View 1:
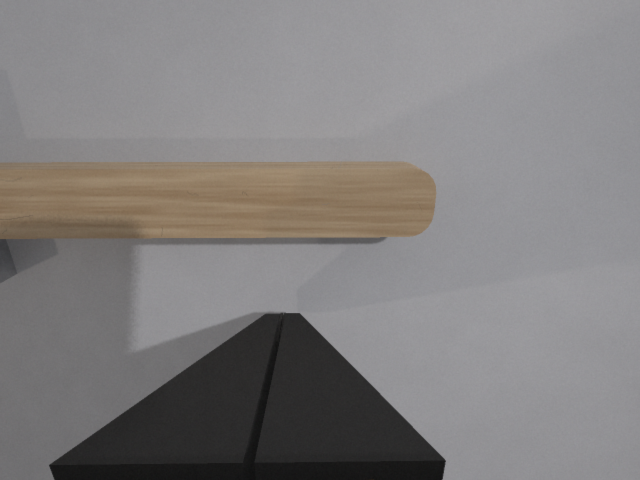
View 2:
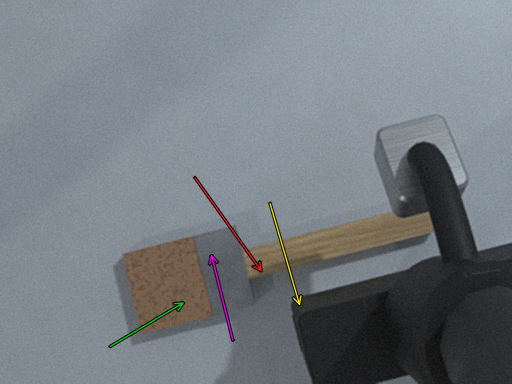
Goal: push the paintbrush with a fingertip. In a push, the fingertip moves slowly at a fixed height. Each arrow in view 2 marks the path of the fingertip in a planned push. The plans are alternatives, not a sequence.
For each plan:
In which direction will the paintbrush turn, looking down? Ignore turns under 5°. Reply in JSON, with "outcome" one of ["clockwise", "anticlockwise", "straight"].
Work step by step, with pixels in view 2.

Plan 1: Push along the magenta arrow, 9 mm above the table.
Center of mass: (251, 262)
Path: (232, 340) to (211, 255)
Looking along the push, its line passes 22 mm left of the center of mass.
Pushing on the left turns it clockwise.
Answer: {"outcome": "clockwise"}

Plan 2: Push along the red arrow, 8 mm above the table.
Center of mass: (251, 262)
Path: (194, 177) to (261, 270)
Looking along the push, its line passes 2 mm left of the center of mass.
That leaves almost no lever to turn it.
Answer: {"outcome": "straight"}
